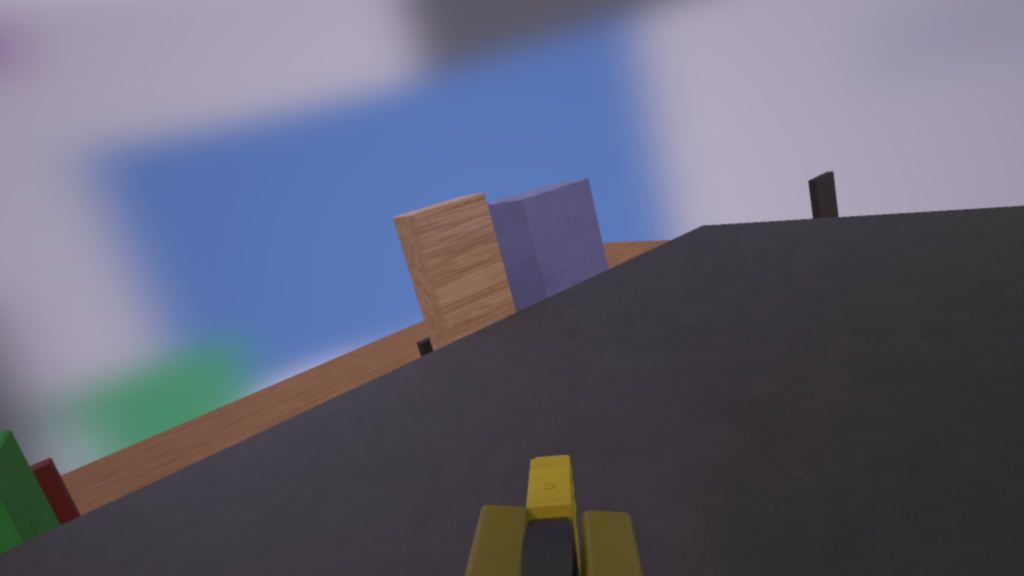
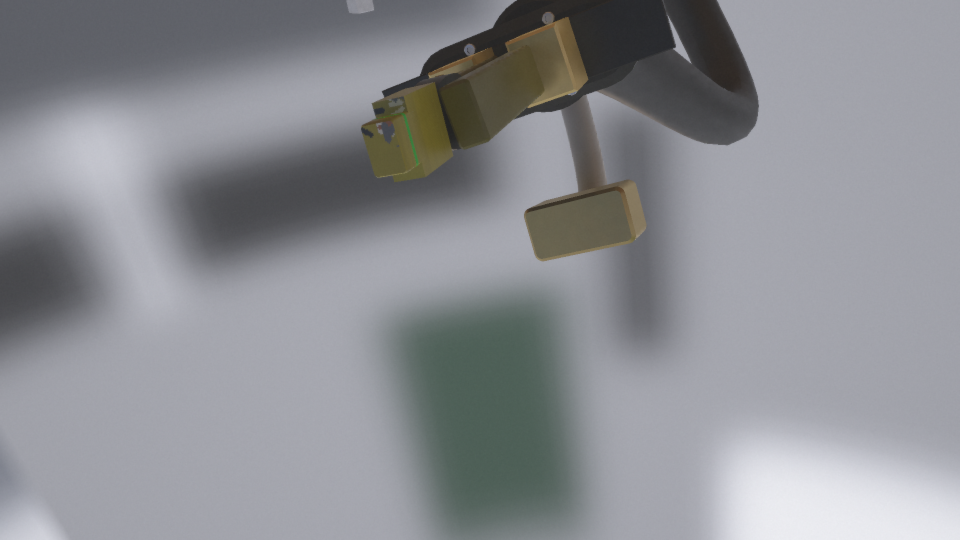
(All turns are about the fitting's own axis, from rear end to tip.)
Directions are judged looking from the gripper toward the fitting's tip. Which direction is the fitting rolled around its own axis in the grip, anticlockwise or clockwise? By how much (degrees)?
Anticlockwise, 8 deg
